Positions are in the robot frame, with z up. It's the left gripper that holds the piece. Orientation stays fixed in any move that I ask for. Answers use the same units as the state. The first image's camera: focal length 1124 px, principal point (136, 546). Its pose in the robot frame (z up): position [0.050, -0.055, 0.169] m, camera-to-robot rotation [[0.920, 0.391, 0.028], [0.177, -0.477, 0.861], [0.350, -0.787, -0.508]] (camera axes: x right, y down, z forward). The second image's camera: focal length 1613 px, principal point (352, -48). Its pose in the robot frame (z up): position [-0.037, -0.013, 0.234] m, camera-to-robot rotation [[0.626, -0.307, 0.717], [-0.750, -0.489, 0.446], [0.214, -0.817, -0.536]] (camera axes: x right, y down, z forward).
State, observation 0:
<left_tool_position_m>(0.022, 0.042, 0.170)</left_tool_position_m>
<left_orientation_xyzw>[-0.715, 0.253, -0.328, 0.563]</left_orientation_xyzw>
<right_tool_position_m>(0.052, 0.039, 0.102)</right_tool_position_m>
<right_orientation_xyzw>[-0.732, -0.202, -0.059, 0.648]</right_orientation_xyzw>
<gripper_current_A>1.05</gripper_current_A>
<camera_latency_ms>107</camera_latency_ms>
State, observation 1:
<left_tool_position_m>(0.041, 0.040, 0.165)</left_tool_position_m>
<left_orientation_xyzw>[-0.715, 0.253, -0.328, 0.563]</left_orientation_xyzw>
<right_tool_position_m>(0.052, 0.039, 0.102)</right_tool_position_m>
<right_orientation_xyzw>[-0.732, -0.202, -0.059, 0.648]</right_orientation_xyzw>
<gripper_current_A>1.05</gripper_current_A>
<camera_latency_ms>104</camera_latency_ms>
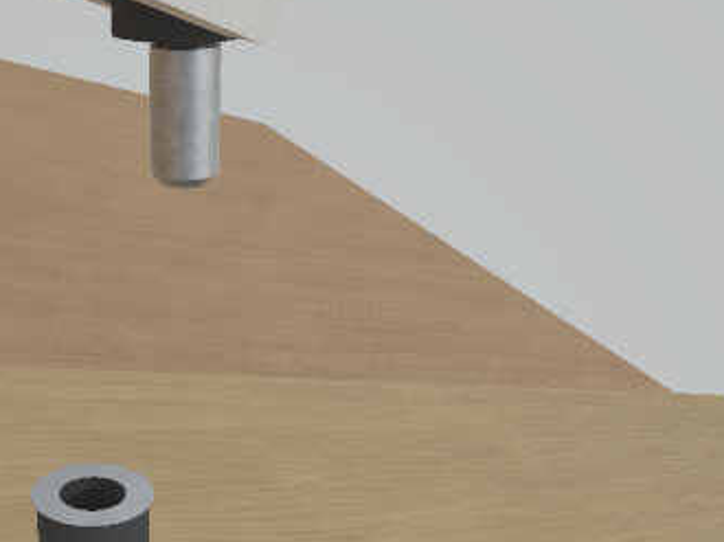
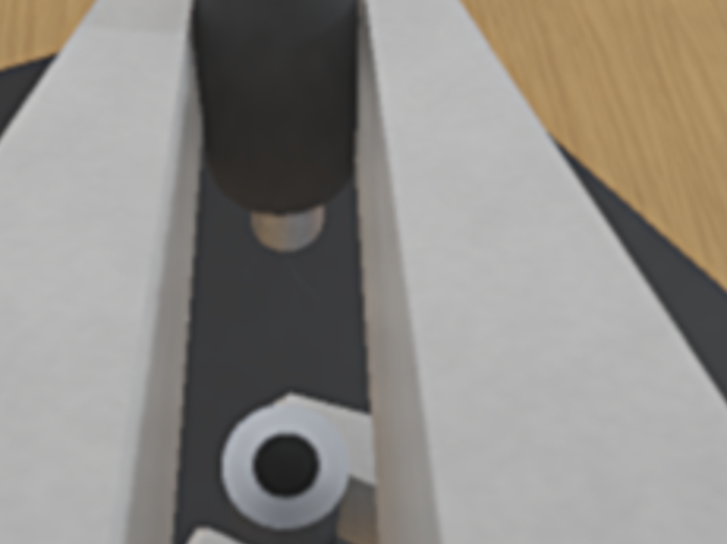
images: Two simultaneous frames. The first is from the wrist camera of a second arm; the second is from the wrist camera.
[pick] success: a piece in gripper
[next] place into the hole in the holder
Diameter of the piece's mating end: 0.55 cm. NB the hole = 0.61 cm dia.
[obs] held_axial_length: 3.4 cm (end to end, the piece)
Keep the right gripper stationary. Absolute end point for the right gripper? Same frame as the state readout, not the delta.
(0.052, 0.039, 0.102)

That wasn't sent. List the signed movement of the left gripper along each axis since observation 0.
(0.019, -0.002, -0.005)
